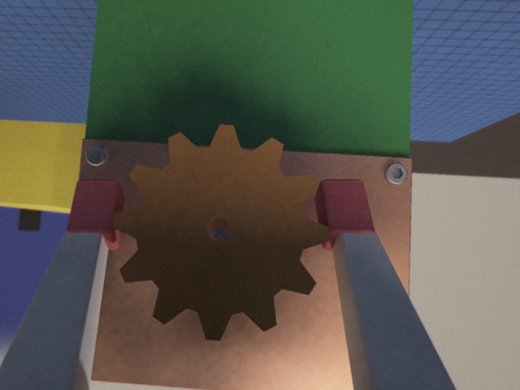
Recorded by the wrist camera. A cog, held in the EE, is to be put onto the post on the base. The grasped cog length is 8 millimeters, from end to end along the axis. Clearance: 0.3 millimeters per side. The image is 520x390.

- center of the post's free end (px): (220, 239)
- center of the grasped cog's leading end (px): (220, 231)
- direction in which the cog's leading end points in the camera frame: [0.02, 0.19, 0.98]
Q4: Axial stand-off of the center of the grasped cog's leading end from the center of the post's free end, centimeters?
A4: Hard to tell from nearly end-on: probably 0 to 0.9 cm. A look from the side would settle it.
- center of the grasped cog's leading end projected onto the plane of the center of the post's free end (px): (220, 231)
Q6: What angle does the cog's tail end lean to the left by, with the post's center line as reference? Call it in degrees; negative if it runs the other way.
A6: -1
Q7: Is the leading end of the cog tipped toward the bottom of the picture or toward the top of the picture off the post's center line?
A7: down
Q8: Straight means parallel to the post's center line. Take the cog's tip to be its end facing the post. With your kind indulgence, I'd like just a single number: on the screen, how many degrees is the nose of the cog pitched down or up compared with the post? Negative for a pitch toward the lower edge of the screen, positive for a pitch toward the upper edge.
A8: -5°
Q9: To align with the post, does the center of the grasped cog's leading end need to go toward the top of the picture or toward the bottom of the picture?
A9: down
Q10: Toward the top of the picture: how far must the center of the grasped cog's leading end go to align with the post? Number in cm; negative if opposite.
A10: -0.2
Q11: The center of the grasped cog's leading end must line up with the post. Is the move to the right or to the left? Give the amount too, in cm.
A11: 0.0 cm
